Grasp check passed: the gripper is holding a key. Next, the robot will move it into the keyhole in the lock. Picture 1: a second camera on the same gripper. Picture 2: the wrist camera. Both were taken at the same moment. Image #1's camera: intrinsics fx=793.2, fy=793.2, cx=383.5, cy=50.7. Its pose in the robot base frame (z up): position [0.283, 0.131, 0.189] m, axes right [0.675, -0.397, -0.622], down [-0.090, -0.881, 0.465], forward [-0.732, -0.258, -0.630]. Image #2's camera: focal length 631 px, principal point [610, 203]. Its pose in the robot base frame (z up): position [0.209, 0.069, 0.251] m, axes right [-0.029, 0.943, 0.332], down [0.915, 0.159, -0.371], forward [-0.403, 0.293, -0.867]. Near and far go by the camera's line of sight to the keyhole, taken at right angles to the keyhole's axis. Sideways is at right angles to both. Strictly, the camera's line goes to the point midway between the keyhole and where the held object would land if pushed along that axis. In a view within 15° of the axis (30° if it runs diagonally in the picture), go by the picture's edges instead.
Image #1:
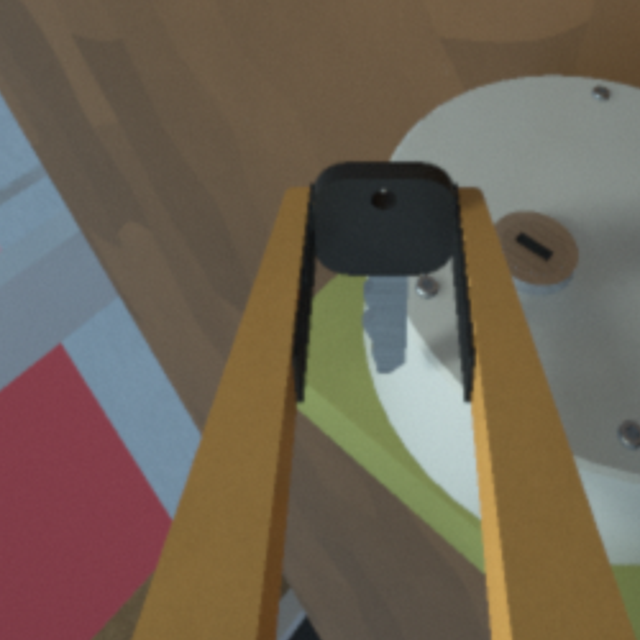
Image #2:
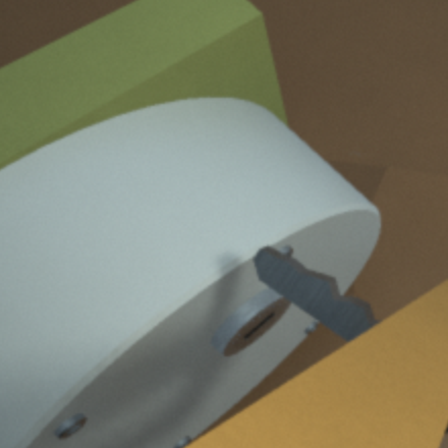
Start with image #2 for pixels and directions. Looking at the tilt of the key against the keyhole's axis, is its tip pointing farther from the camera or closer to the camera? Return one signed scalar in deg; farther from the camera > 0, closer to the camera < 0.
-2
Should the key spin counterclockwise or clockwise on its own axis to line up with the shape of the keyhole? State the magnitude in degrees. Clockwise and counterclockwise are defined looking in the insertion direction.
Clockwise, 38°
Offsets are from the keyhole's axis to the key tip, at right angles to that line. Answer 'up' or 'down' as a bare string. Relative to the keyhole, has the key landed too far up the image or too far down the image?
up
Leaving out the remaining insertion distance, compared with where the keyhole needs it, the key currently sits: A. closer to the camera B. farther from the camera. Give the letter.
A
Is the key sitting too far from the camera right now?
No
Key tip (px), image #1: [384, 366]
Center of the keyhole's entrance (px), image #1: [534, 246]
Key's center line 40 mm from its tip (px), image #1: [384, 209]
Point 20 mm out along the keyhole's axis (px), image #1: [555, 184]
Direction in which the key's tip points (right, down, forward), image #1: [0.00, 0.82, 0.57]
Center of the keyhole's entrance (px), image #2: [259, 325]
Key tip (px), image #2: [260, 251]
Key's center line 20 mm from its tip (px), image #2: [350, 315]
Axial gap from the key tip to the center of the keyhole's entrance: 0.4 mm
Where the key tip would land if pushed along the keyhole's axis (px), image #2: [259, 250]
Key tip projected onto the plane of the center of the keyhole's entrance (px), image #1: [383, 367]
